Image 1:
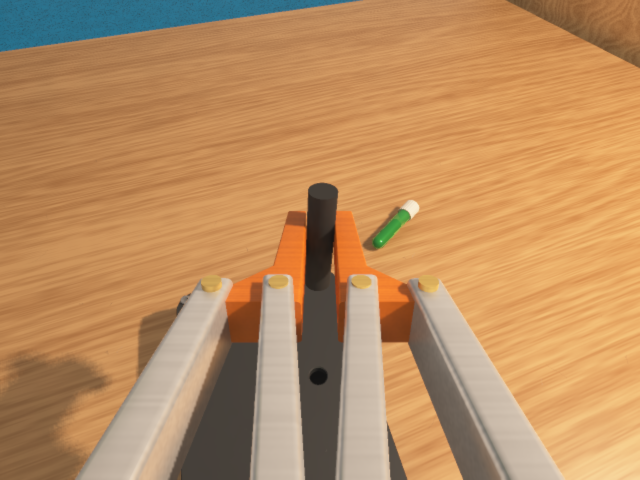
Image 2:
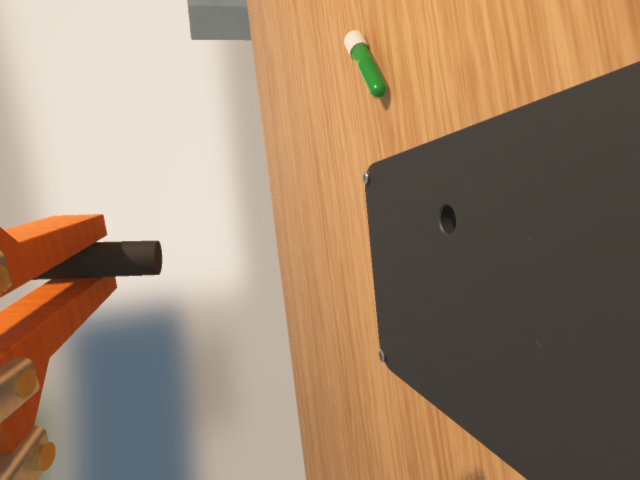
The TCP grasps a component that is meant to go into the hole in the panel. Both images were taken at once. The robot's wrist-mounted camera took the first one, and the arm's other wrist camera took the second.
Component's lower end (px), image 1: (317, 281)
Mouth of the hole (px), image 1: (318, 375)
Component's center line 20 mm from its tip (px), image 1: (320, 235)
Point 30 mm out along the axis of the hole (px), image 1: (317, 345)
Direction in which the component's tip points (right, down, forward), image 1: [-0.05, 0.76, 0.64]
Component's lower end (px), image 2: (158, 257)
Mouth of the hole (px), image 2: (446, 219)
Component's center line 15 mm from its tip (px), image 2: (92, 259)
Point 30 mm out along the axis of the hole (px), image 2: (353, 230)
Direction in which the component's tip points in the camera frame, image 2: [0.99, -0.03, 0.15]
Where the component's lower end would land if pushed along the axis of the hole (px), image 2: (456, 223)
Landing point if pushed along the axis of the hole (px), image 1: (318, 385)
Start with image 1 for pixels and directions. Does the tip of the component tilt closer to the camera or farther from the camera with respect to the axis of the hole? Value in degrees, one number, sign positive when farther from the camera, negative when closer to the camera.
-7
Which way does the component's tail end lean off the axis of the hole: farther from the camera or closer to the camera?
Farther
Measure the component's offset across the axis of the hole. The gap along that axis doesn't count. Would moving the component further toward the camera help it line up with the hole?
No
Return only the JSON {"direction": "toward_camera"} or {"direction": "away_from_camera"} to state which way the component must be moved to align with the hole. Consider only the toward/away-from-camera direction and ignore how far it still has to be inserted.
{"direction": "away_from_camera"}
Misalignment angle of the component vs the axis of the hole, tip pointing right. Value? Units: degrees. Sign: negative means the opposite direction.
-3
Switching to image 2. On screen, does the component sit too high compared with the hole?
No
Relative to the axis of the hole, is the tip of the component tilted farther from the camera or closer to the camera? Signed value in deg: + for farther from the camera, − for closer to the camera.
-6
